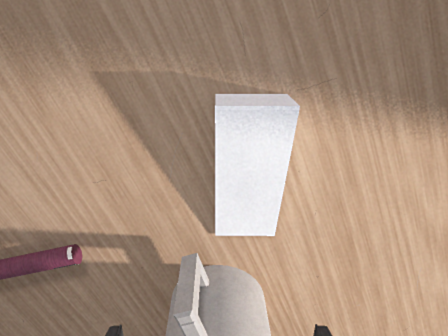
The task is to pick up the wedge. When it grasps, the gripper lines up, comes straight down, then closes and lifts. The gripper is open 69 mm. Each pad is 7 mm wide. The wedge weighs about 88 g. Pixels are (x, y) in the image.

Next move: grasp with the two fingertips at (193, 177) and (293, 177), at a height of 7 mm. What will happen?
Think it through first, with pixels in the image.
Way in: clear.
The fingers overlap it by 14 mm from their tips.
Width at the pads: 45 mm
Once gripped, the pads press on it head-on.
Weight: about 88 g
Center of mass: (250, 156), 17 mm horizontally from the middle of where it's gripped
The pads can hold that.
Answer: It's held firmly, and lifts cleanly.
